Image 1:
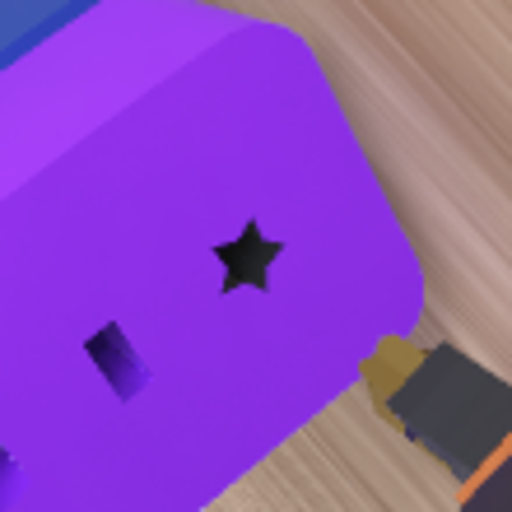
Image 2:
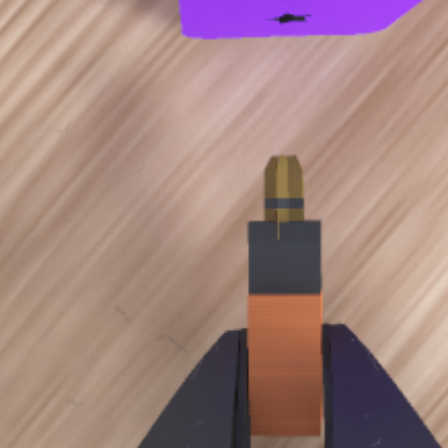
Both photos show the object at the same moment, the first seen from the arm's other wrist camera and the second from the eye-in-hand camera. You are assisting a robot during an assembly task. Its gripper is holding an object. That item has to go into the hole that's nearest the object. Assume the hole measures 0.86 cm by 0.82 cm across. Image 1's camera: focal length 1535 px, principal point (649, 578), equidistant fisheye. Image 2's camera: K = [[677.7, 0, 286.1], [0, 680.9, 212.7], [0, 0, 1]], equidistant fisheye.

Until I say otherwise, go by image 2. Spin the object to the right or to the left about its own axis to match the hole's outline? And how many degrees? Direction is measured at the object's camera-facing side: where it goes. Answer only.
Right, 12°
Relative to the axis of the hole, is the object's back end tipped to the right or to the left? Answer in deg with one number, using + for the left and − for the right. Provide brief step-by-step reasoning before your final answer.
Tip at (285, 155)
30 mm back along its center line: (286, 323)
If it were straight, that would be at (294, 321)
The difference has a component of 7.6 px to the left
At about 5.5 px/mm, that's 7.6 / 5.5 = 1.4 mm
Its back end leans asin(1.4 / 30) = 3° that way, so its tip points to the right
So: 3
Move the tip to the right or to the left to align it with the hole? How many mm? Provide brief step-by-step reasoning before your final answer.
Tip at (285, 155), hole at (290, 18)
Gap along the axis ≈ 25.2 mm
Pushed straight in, it lands at (277, 17)
Its miss has a component of 12.9 px to the left
Scale that way ≈ 5.49 px/mm
Offset = 12.9 / 5.49 = 2.3 mm
So: Right, 2.3 mm
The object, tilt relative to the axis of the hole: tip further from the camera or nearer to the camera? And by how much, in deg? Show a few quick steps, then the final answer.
Tip at (285, 155)
30 mm back along its center line: (286, 323)
If it were straight, that would be at (294, 321)
The difference has a component of 1.4 px nearer to the camera
At about 1.19 px/mm, that's 1.4 / 1.19 = 1.2 mm
Its back end leans asin(1.2 / 30) = 2° that way, so its tip points further from the camera
So: Further, 2°
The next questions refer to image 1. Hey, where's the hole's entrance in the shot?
(248, 259)
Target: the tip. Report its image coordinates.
(381, 362)
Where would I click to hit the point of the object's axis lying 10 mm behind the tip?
(443, 407)
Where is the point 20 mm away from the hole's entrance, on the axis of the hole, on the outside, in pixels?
(348, 317)
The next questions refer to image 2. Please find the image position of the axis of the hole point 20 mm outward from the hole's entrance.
(296, 126)
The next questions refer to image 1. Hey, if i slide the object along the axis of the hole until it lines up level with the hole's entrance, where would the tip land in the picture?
(251, 284)
